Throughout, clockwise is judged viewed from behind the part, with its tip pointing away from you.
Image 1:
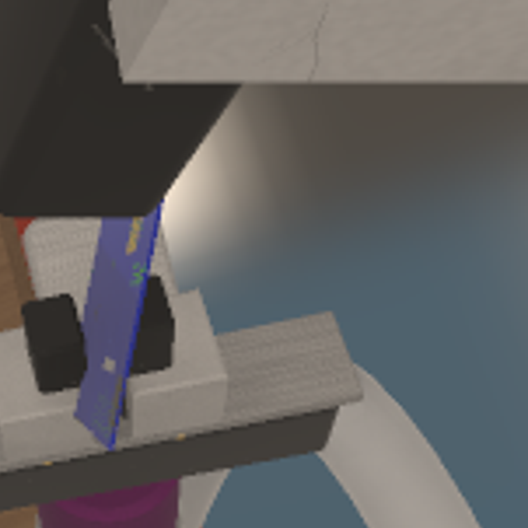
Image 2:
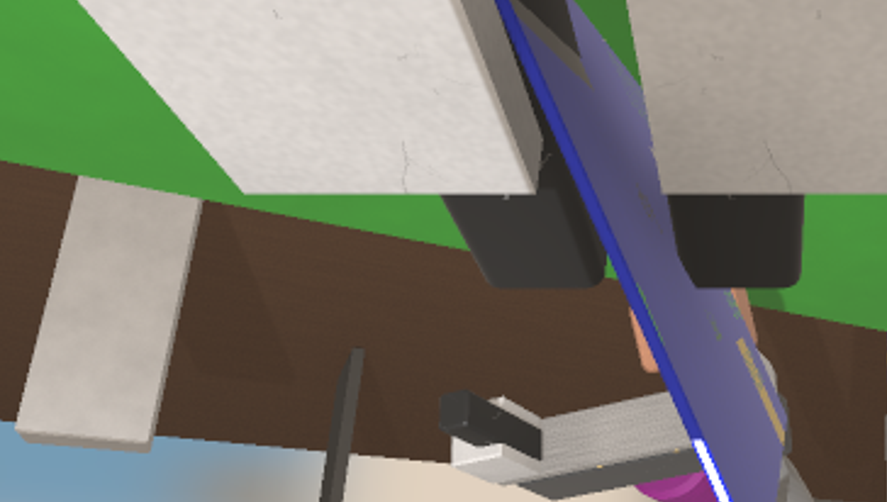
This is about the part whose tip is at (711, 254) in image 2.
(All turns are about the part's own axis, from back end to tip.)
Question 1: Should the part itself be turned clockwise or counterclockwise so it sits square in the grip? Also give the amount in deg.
24 degrees clockwise

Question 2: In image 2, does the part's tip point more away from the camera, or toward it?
Away
